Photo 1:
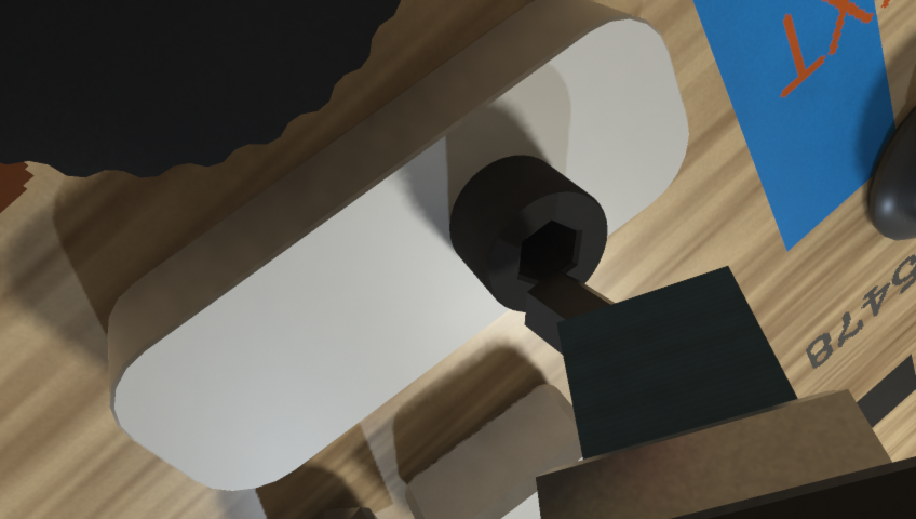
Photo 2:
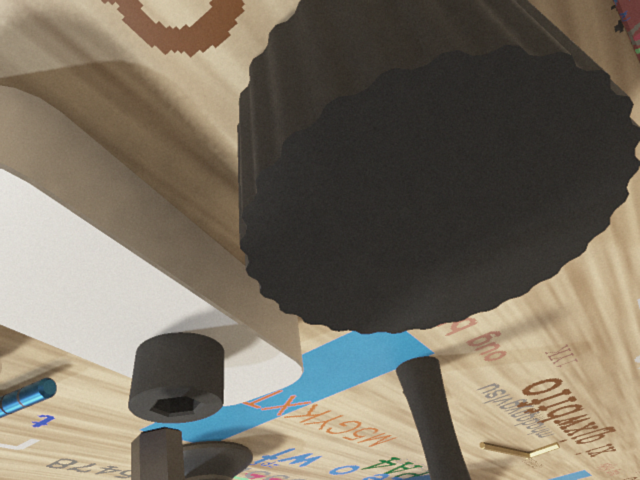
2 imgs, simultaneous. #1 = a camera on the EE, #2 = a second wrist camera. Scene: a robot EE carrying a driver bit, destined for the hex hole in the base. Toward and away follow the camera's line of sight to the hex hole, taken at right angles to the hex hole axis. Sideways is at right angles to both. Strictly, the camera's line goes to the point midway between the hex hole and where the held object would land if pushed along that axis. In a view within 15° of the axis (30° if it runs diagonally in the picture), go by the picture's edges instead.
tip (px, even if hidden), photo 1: (549, 300)
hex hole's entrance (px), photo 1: (549, 254)
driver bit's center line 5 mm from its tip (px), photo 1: (571, 316)
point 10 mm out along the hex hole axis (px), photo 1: (589, 290)
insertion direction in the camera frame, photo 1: [-0.42, -0.48, 0.77]
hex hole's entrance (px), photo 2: (177, 407)
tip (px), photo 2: (156, 434)
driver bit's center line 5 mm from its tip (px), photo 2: (157, 460)
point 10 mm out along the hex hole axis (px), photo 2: (173, 455)
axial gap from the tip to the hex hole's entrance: 7 mm
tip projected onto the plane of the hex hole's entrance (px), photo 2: (160, 401)
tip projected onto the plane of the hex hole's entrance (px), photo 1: (525, 275)

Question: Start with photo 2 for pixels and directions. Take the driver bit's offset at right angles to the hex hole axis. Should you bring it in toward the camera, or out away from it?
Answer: Out away from it

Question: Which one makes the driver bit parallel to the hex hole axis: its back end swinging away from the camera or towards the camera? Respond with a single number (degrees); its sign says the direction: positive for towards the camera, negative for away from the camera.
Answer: 3

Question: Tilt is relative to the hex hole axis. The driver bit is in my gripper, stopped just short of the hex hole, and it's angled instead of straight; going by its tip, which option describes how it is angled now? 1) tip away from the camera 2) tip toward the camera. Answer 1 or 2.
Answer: 2

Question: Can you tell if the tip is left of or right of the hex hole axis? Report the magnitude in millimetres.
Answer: left, 4 mm

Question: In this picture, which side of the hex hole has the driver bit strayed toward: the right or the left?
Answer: It has strayed toward the left.

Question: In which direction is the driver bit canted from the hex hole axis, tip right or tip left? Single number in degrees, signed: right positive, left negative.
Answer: -8

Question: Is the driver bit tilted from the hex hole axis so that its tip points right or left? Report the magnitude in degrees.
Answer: left, 8°

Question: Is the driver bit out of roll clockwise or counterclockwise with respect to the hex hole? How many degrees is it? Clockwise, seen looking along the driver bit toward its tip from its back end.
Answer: clockwise, 3°

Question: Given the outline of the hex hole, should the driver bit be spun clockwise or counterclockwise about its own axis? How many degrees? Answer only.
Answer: counterclockwise, 3°
